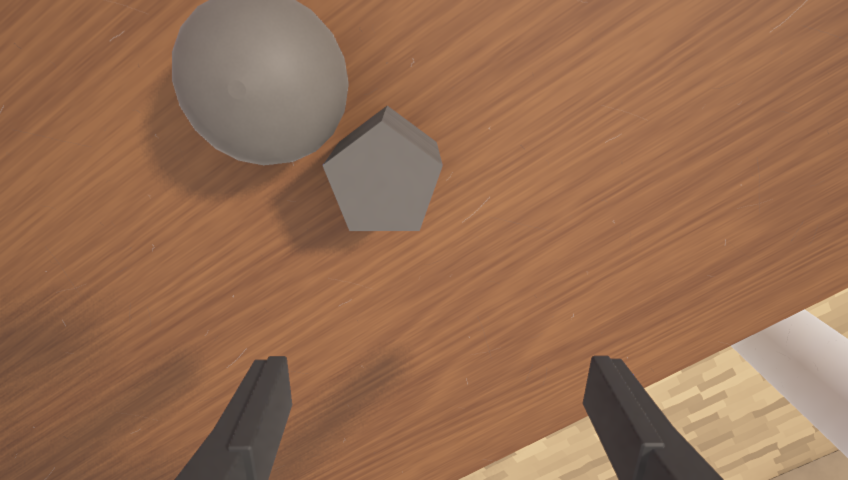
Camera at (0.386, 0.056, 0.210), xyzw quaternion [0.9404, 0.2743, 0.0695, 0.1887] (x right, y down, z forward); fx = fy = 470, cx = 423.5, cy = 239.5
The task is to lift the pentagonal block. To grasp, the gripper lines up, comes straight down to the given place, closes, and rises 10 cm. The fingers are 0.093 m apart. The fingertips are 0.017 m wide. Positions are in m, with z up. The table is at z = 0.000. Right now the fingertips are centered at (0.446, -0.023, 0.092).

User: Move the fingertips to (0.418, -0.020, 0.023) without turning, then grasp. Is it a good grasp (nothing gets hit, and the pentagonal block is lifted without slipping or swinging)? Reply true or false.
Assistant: false

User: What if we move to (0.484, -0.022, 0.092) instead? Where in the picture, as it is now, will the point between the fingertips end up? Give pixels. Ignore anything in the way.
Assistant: (536, 426)

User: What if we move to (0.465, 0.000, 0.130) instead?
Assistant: (568, 456)
